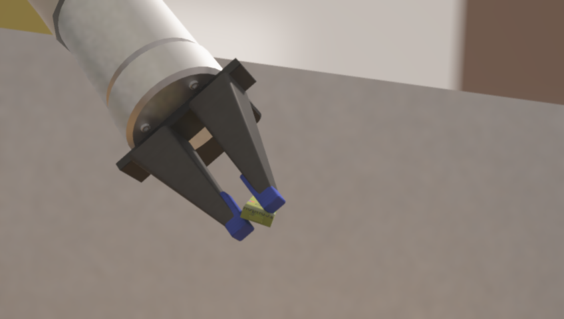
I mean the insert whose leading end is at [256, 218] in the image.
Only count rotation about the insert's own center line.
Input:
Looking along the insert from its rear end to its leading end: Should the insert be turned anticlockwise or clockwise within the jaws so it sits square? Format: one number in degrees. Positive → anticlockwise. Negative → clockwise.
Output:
30
